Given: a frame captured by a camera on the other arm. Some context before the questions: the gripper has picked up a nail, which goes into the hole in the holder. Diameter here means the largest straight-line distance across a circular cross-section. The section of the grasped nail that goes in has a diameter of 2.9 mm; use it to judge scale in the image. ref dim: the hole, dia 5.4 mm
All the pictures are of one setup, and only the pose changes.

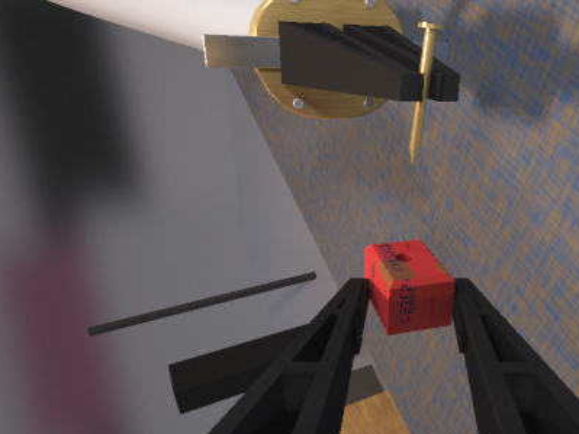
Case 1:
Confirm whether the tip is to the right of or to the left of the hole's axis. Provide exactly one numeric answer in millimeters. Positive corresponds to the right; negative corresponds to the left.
1.2
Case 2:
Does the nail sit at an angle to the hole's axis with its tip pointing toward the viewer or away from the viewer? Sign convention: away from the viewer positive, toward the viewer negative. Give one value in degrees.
-1
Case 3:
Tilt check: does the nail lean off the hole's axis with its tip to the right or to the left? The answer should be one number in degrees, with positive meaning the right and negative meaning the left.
-5
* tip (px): (412, 163)
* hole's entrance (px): (403, 257)

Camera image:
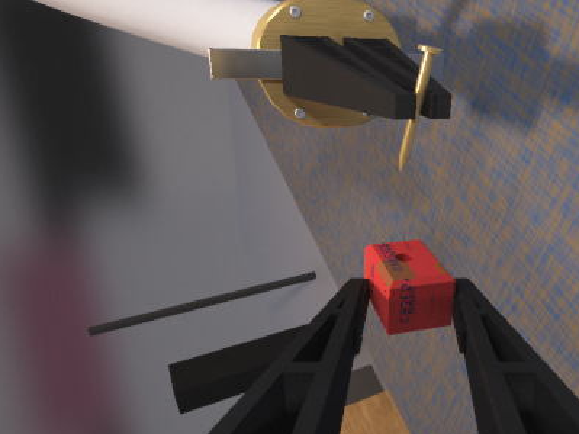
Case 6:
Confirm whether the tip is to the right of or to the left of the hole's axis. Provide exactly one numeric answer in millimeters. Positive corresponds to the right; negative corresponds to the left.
-2.0
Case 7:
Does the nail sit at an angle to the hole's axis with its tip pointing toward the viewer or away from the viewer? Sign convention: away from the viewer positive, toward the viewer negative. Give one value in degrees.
2
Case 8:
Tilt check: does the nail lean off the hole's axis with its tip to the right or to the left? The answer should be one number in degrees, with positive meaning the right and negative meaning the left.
-11
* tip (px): (400, 172)
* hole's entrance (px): (403, 257)

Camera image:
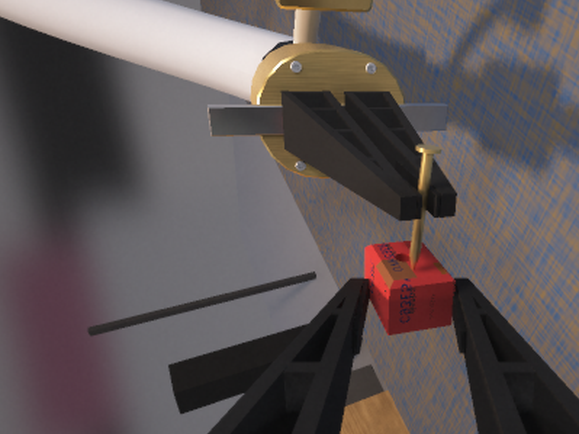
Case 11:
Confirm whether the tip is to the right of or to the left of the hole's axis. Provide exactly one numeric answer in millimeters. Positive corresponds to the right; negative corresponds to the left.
2.7
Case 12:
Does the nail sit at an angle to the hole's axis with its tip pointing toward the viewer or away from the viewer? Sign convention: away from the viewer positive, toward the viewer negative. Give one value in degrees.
-3
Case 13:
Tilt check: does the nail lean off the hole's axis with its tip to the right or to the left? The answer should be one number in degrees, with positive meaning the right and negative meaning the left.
-4
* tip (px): (412, 270)
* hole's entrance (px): (403, 257)

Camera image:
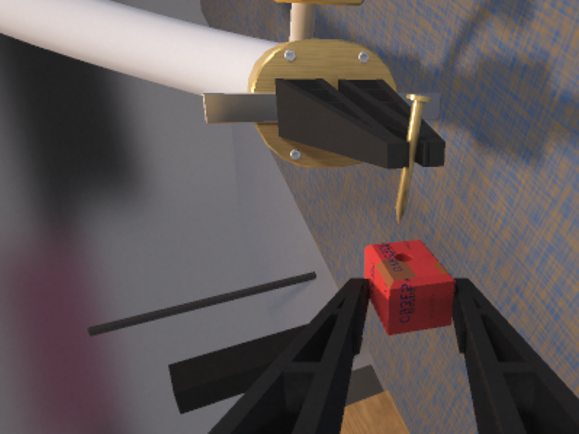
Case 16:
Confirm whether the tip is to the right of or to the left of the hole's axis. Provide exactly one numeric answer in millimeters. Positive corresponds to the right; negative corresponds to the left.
-2.0
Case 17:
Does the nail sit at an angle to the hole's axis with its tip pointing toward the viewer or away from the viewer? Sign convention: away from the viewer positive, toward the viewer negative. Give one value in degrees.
-5
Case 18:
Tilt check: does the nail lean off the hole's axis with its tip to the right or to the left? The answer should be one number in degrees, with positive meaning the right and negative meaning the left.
-7
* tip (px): (398, 223)
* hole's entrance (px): (403, 257)

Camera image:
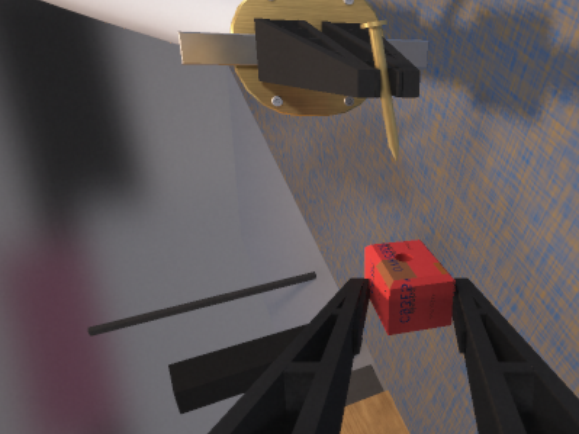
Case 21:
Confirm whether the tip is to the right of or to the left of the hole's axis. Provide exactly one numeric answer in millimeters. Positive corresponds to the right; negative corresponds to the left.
-3.1
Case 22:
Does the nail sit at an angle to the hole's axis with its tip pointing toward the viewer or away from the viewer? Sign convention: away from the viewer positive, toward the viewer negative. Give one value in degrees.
0
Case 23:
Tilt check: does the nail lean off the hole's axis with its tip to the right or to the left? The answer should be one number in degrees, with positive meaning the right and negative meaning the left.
11
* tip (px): (396, 160)
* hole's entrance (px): (403, 257)

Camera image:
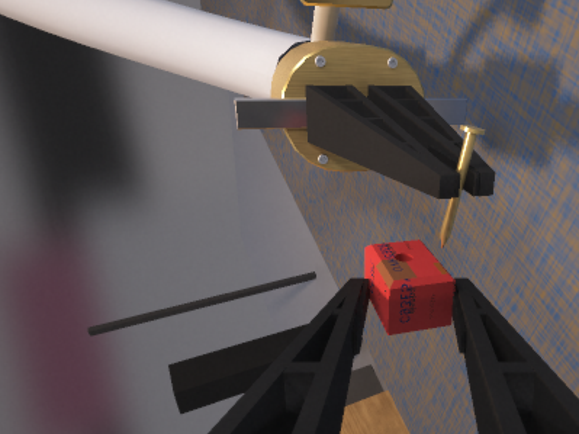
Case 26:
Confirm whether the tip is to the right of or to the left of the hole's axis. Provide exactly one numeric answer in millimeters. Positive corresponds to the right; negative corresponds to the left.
10.6
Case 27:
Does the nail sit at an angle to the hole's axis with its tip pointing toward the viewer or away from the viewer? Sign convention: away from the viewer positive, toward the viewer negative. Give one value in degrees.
-4
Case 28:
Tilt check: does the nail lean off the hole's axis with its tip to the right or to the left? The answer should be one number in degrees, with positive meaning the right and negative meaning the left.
-9
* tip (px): (441, 248)
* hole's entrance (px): (403, 257)

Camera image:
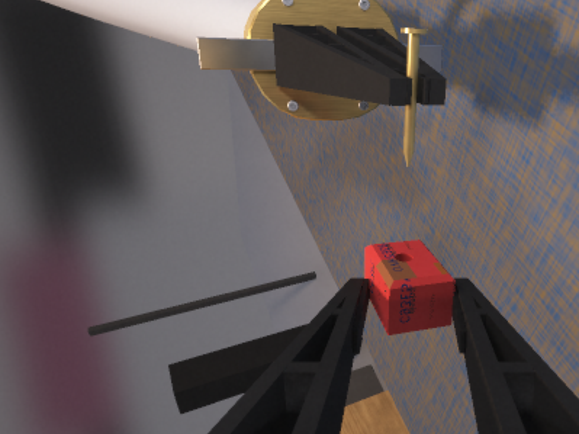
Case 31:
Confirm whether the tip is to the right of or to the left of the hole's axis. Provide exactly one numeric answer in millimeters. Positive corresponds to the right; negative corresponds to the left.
0.0
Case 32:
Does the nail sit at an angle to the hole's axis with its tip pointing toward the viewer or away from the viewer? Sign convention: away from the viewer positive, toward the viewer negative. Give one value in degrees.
0
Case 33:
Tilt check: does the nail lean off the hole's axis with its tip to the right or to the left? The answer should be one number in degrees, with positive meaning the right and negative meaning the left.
0
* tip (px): (408, 167)
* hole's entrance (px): (403, 257)

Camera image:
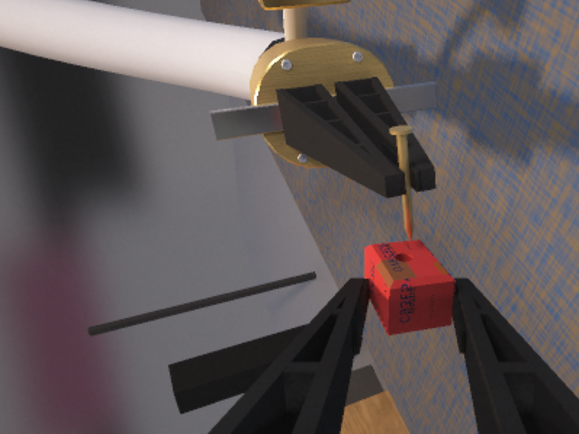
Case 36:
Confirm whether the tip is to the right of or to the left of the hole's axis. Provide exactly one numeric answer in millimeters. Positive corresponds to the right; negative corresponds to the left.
1.7
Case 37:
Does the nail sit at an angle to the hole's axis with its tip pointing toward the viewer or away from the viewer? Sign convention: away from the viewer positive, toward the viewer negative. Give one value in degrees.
3
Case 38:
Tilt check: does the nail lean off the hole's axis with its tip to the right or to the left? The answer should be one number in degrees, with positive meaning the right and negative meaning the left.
7
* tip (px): (410, 240)
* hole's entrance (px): (403, 257)
